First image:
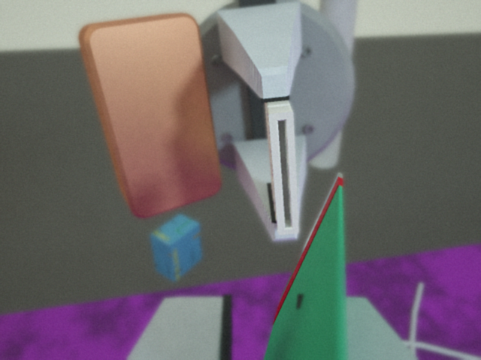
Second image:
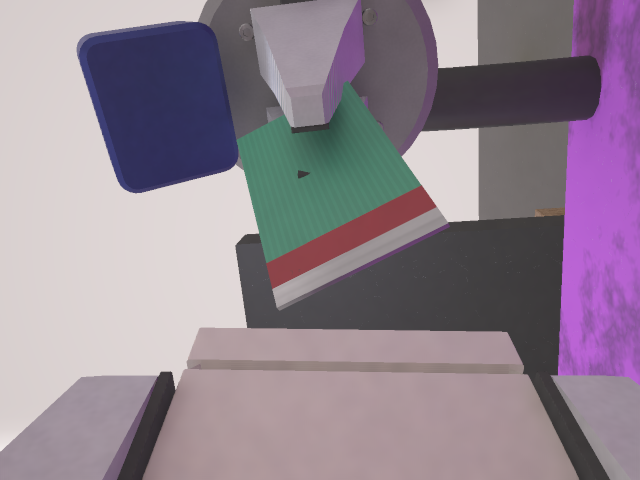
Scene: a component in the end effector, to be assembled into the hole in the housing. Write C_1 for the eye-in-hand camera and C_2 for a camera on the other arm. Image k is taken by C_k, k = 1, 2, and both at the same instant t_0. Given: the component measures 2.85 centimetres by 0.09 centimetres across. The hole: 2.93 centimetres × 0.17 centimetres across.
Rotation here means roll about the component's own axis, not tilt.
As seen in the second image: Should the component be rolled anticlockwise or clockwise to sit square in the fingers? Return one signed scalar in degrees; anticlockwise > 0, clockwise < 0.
-20.5
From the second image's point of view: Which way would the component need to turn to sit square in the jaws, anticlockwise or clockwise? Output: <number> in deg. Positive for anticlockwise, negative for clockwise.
-20.5
